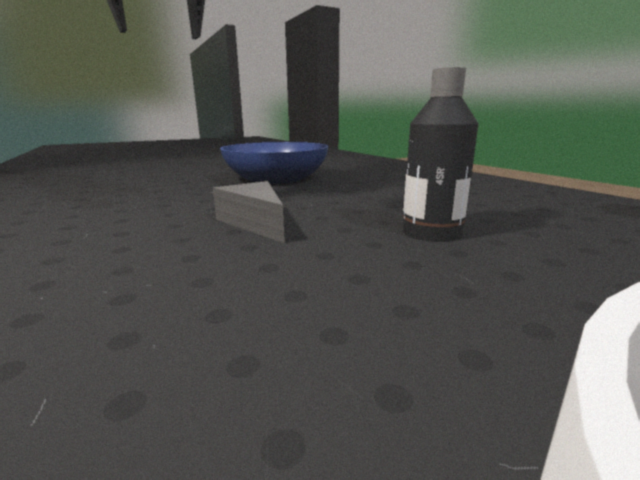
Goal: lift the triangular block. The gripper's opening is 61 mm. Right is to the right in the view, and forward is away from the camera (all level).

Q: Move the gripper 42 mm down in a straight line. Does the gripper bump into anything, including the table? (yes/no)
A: no
